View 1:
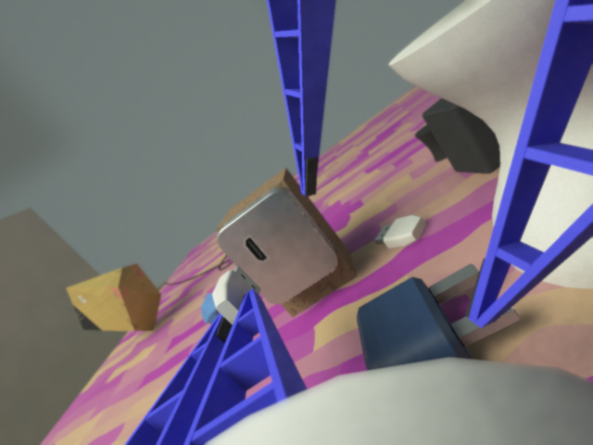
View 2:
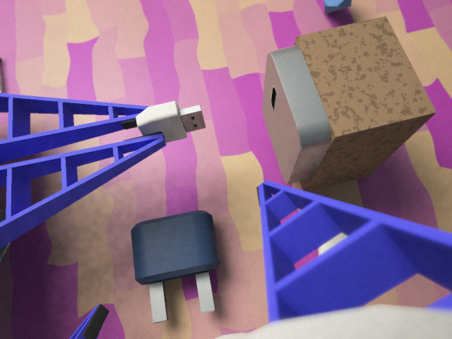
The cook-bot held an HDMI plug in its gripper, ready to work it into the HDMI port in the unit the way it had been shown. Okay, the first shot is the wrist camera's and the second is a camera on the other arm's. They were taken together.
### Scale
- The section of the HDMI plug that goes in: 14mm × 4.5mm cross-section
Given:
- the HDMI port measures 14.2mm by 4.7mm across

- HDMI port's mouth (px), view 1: (255, 250)
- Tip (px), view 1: (245, 279)
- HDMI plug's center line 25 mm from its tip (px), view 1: (235, 314)
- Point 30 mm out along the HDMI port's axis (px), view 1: (246, 278)
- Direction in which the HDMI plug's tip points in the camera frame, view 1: [0.01, -0.33, 0.94]
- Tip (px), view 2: (202, 115)
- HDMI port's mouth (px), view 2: (273, 98)
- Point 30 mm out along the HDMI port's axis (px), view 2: (205, 114)
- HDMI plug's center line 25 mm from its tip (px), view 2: (145, 128)
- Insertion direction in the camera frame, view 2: [0.97, -0.24, 0.05]
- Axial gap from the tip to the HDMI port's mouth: 31 mm
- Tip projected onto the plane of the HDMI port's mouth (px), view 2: (273, 98)
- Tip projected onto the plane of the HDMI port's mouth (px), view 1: (255, 250)

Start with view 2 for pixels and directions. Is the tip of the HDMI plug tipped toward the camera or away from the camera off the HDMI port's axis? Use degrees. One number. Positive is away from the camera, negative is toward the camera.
0

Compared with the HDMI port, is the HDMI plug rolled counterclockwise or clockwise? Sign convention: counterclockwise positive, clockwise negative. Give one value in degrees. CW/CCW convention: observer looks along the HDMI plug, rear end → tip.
3
